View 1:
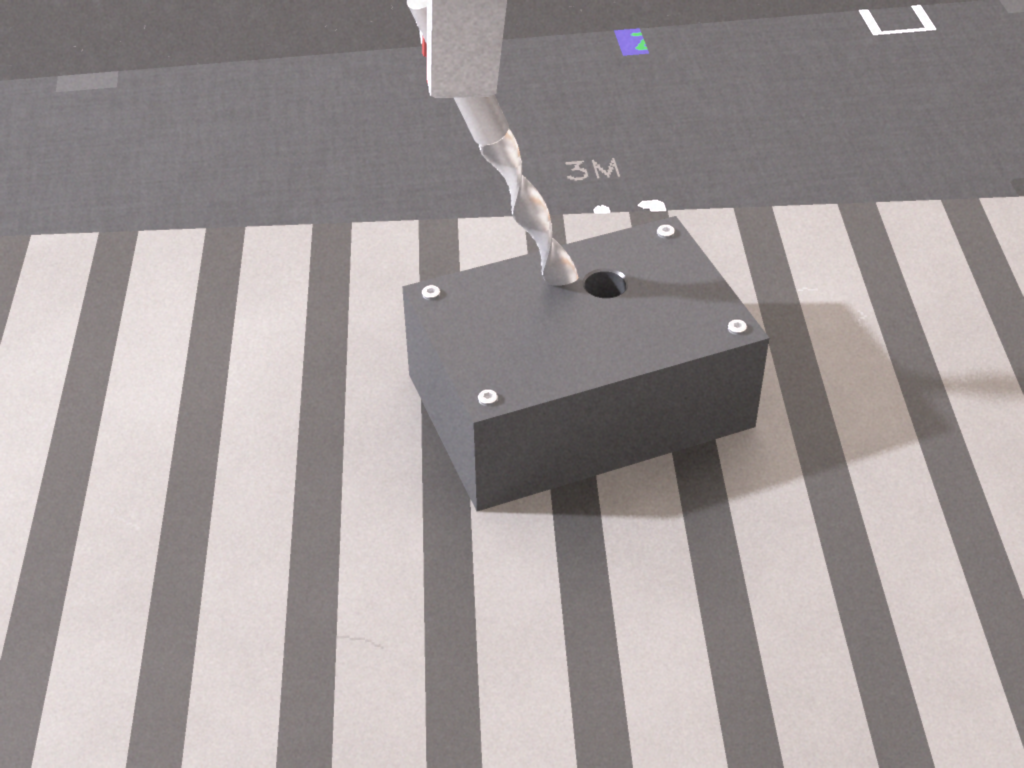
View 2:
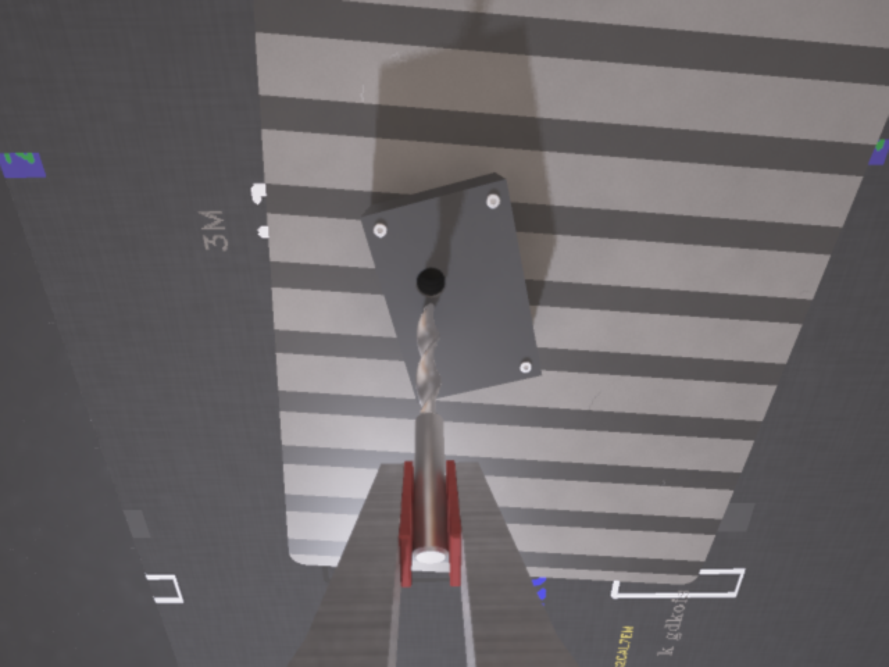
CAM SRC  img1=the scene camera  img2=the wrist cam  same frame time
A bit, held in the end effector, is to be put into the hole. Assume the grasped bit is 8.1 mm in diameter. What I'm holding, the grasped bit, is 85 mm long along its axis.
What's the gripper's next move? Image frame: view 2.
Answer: Tilt the bit's tail end 20 degrees toward the camera, pivoting on its leading end. Move the bit 0.7 mm right and 10.3 mm toward the camera. Then guide it straight in.
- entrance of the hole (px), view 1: (605, 283)
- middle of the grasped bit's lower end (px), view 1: (562, 279)
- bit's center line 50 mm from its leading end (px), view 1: (487, 123)
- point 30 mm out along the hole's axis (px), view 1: (610, 182)
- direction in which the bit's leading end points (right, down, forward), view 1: [0.35, 0.63, 0.70]
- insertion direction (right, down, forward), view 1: [0.01, 0.71, 0.70]
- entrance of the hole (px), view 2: (430, 282)
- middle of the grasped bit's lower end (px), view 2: (428, 311)
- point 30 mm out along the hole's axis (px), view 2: (430, 312)
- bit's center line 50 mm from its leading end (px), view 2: (429, 428)
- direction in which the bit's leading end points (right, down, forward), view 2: [-0.01, -0.69, 0.72]
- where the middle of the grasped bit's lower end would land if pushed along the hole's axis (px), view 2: (428, 310)
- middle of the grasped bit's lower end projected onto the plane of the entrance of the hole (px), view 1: (562, 284)
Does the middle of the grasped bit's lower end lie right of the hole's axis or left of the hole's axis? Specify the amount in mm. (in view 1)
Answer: left, 10.3 mm
